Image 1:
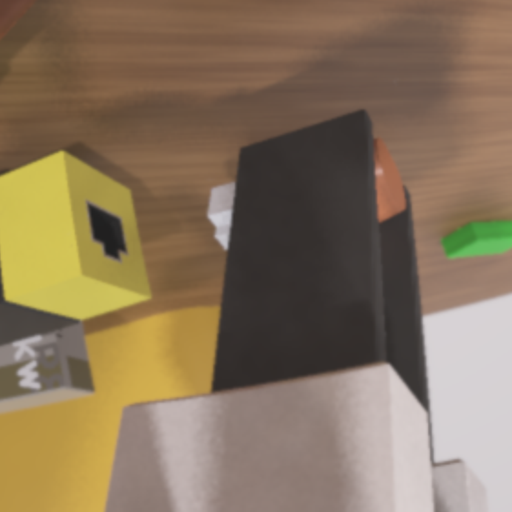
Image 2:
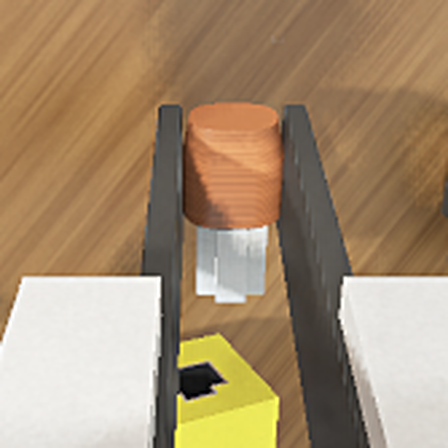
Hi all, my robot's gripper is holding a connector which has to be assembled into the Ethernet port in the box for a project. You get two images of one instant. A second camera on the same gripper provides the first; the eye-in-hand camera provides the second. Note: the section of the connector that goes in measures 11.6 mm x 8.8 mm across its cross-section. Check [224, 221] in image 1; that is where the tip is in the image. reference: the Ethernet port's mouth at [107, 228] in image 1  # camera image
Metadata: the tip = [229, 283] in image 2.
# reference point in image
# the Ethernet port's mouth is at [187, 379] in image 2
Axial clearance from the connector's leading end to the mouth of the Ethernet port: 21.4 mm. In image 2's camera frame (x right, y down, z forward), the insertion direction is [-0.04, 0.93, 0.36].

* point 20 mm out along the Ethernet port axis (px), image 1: [200, 194]
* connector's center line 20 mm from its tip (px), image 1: [324, 194]
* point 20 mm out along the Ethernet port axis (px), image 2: [190, 285]
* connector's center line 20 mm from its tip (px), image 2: [232, 186]
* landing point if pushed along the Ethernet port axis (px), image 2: [224, 385]
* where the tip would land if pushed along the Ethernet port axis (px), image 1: [125, 256]
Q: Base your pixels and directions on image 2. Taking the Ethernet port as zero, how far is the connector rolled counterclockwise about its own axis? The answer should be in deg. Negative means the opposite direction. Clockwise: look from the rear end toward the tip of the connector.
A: -26
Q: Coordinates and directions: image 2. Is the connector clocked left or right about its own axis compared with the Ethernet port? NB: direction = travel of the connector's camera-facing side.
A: left
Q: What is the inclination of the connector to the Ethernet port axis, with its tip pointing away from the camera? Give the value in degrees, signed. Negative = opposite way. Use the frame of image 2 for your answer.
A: 9
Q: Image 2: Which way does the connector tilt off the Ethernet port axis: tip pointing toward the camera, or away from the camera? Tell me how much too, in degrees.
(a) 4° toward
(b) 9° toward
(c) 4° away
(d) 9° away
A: d
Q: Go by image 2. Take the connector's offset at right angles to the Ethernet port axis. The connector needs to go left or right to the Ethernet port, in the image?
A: Left
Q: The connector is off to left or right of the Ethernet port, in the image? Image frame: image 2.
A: Right
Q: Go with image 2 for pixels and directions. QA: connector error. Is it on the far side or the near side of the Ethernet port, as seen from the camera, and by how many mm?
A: Near side, 1 mm
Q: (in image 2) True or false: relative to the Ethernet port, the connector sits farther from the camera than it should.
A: False
